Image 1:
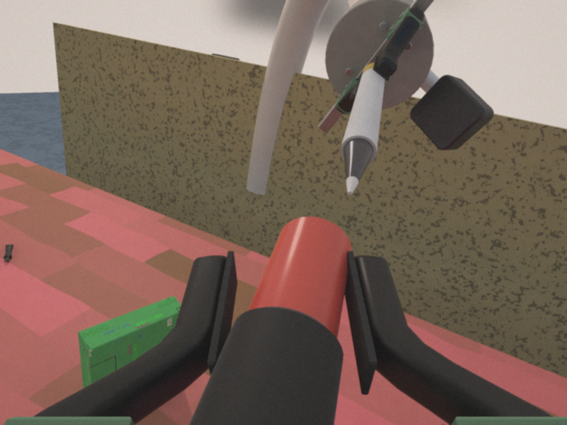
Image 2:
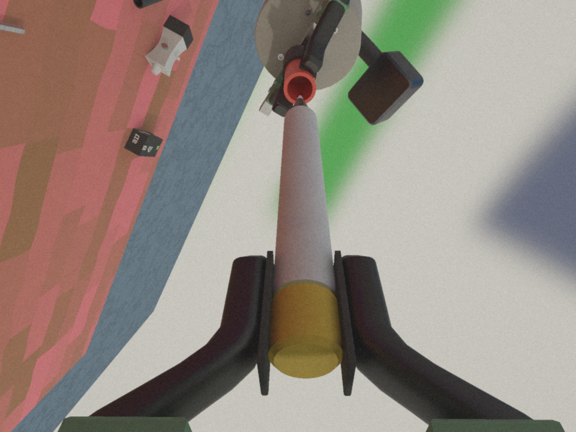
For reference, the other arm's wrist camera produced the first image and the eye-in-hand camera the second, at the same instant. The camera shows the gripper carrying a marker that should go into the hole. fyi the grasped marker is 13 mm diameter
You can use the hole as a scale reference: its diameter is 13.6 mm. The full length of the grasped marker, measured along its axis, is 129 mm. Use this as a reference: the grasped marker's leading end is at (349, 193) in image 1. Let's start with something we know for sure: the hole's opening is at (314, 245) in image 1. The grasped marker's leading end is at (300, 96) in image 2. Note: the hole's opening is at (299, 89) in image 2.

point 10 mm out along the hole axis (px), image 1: (321, 220)
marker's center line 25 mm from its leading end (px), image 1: (357, 155)
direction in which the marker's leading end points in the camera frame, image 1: [-0.25, 0.58, -0.78]
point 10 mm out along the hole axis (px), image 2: (300, 95)
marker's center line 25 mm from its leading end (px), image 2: (300, 118)
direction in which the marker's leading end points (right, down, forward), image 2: [0.01, -0.61, 0.79]
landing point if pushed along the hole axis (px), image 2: (299, 76)
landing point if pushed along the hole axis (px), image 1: (336, 260)
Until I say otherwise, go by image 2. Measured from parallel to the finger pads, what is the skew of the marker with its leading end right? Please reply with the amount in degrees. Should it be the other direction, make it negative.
0
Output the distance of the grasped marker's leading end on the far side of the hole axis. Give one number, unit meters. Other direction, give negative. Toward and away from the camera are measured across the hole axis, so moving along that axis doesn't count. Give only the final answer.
-0.0064
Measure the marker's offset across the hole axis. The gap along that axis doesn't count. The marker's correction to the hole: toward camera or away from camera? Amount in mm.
Away from camera, 6.4 mm.
